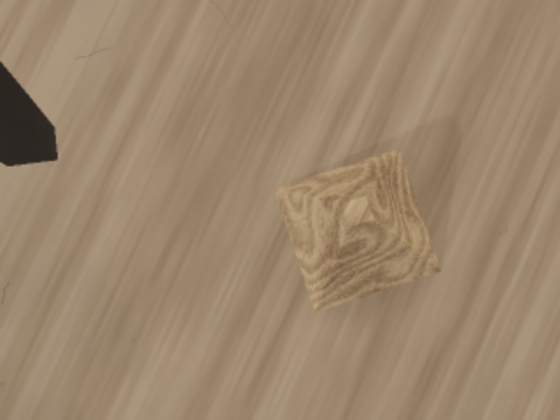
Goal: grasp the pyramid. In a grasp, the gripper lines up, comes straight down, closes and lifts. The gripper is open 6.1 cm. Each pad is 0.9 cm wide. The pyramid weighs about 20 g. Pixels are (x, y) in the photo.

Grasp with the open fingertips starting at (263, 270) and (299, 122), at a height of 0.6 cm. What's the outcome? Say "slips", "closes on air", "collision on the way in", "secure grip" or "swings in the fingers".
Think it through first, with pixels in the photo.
Way in: clear.
The fingers overlap it by 0.3 cm from their tips.
They meet a corner or a slope.
That's too steep for friction to hold.
Answer: slips
